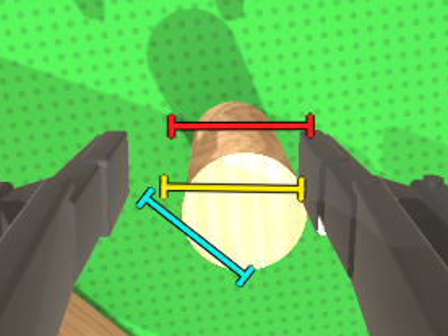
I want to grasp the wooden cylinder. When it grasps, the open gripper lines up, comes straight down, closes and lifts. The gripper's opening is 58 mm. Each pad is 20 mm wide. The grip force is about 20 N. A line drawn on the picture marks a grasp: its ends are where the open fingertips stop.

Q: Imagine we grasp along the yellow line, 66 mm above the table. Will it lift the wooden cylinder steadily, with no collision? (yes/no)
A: yes
